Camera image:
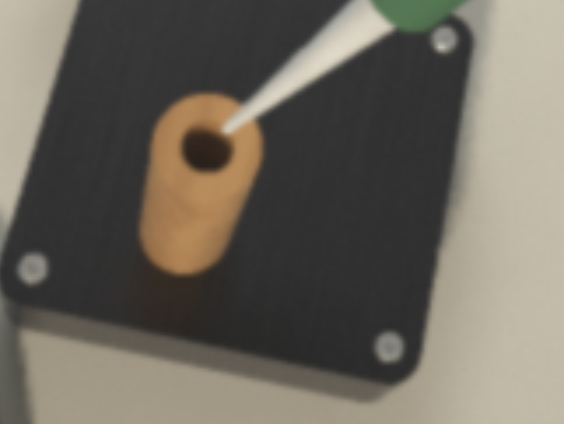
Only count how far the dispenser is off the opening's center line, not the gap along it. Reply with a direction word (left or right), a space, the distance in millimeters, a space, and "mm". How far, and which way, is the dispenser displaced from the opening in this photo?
right 2 mm
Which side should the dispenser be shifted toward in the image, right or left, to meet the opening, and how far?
Left, 2 mm
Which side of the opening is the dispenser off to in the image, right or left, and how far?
Right, 2 mm
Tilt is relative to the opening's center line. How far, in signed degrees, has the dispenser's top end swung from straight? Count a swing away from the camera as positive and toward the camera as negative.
+9°
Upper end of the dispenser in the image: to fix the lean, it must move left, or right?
left
